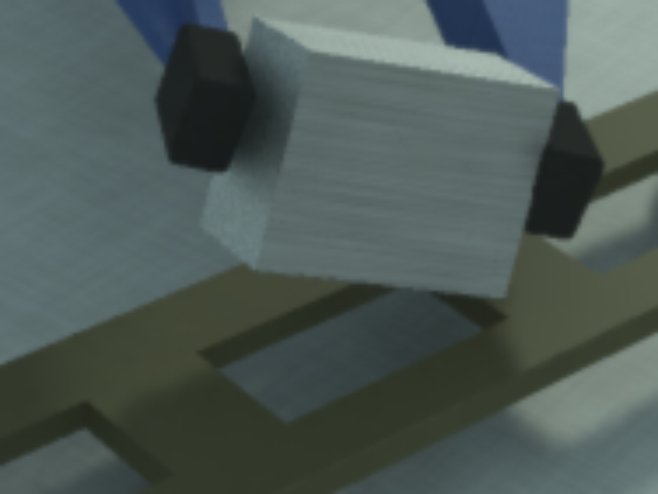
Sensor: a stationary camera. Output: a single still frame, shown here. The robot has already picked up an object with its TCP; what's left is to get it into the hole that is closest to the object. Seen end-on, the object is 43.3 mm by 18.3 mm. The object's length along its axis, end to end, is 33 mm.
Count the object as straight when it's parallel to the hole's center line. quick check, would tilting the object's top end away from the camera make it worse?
yes

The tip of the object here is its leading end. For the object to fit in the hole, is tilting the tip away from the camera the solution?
Yes

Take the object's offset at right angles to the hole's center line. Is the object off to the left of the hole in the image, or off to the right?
It's off to the left.

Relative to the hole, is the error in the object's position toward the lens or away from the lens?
Away from the lens

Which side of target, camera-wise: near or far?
Far.

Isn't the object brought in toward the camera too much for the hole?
No

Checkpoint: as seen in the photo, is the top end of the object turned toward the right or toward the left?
right

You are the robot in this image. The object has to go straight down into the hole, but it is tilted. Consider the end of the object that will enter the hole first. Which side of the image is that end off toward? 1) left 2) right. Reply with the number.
1

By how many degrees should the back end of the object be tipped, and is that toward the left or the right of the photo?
9°, toward the left.
